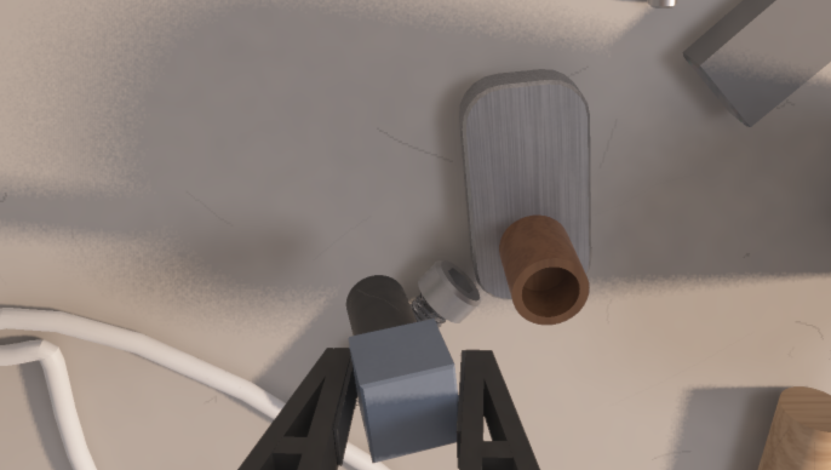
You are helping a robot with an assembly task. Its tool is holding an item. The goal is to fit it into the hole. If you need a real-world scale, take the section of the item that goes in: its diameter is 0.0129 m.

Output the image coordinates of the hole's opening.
x=550, y=292
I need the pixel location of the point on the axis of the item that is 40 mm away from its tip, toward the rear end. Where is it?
x=411, y=409
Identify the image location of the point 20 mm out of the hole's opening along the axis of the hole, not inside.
x=570, y=345
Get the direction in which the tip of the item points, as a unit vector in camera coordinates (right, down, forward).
[-0.25, -0.34, 0.91]
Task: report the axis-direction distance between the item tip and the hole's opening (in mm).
3 mm
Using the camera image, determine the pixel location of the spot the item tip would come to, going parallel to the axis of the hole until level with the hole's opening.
x=375, y=291
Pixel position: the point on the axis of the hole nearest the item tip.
x=553, y=299
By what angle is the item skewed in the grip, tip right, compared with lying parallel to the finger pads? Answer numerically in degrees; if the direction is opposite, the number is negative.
-17
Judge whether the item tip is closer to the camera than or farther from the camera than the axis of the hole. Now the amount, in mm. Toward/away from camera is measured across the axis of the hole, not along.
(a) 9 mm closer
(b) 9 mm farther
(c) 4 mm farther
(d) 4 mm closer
a
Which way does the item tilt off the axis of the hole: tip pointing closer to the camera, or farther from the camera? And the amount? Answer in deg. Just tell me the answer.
Farther, 3 degrees
